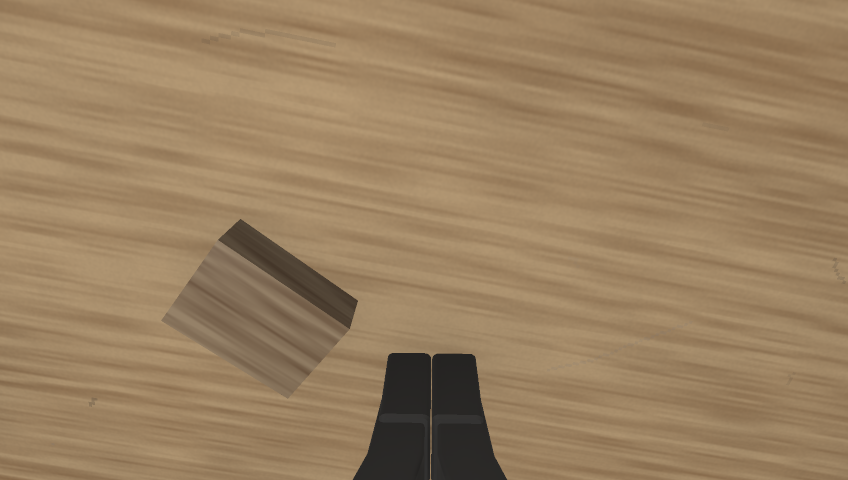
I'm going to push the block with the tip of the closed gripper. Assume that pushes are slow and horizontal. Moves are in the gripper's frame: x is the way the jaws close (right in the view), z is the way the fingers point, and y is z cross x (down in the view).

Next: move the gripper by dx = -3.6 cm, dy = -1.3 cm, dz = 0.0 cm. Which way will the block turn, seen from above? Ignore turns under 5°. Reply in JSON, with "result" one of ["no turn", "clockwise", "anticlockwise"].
{"result": "clockwise"}

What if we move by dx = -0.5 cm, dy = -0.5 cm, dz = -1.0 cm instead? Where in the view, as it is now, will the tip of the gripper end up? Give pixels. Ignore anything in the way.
(404, 396)

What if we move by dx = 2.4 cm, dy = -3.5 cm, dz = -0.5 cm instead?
(564, 242)
